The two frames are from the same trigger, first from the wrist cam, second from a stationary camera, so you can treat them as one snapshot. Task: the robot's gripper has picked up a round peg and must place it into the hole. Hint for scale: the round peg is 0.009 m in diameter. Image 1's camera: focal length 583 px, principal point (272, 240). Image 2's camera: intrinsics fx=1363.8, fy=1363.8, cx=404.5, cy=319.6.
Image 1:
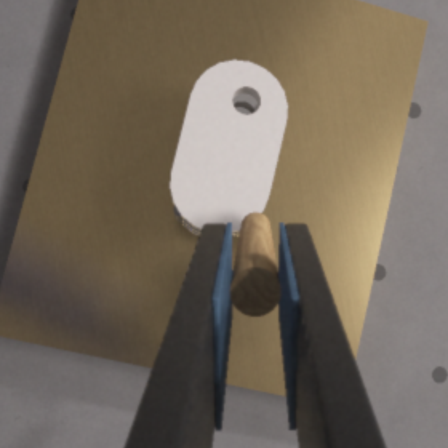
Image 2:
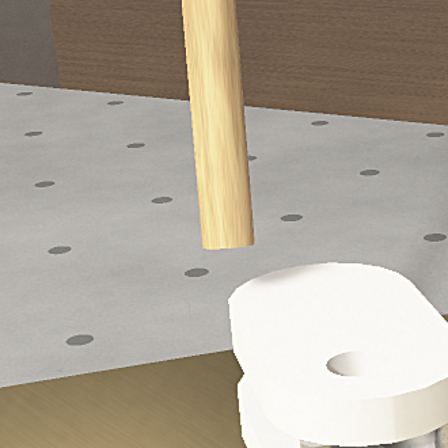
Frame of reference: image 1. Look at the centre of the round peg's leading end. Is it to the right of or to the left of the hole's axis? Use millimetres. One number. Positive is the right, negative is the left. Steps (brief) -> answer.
Tip at (255, 226), hole at (246, 100)
Gap along the axis ≈ 7.3 mm
Pushed straight in, it lands at (252, 228)
Its miss has a component of 6.4 px to the right
Scale that way ≈ 3.09 px/mm
Offset = 6.4 / 3.09 = 2.1 mm
Answer: 2.1

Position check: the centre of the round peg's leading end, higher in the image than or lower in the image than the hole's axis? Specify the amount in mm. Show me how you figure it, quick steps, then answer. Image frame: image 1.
Tip at (255, 226), hole at (246, 100)
Gap along the axis ≈ 7.3 mm
Pushed straight in, it lands at (252, 228)
Its miss has a component of 127.5 px toward the bottom of the picture
Scale that way ≈ 3.07 px/mm
Offset = 127.5 / 3.07 = 41.5 mm
Answer: 41.5 mm lower

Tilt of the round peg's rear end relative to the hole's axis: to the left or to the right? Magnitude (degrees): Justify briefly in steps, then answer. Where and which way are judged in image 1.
Tip at (255, 226)
50 mm back along its center line: (255, 259)
If it were straight, that would be at (280, 208)
The difference has a component of 24.4 px to the left
At about 4.42 px/mm, that's 24.4 / 4.42 = 5.5 mm
Its rear end leans asin(5.5 / 50) = 6° that way, so its tip points to the right
Answer: 6° left

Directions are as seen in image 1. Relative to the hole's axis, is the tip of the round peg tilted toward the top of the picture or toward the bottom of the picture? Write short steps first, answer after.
Tip at (255, 226)
50 mm back along its center line: (255, 259)
If it were straight, that would be at (280, 208)
The difference has a component of 50.2 px toward the bottom of the picture
At about 4.45 px/mm, that's 50.2 / 4.45 = 11.3 mm
Its rear end leans asin(11.3 / 50) = 13° that way, so its tip points toward the top of the picture
Answer: Up
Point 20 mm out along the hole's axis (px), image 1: (253, 80)
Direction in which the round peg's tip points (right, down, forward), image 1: [-0.03, -0.17, 0.99]
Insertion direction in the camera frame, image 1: [-0.14, 0.06, 0.99]
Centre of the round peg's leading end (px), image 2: (228, 245)
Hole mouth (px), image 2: (356, 363)
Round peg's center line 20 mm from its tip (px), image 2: (219, 129)
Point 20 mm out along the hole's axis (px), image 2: (348, 239)
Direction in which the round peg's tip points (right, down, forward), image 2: [0.06, 0.99, 0.15]
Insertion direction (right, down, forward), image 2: [0.04, 0.92, 0.39]
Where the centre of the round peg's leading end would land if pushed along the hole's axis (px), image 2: (232, 284)

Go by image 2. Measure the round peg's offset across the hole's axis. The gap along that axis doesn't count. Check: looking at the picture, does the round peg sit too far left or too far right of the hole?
Too far left

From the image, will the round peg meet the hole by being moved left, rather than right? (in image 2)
No
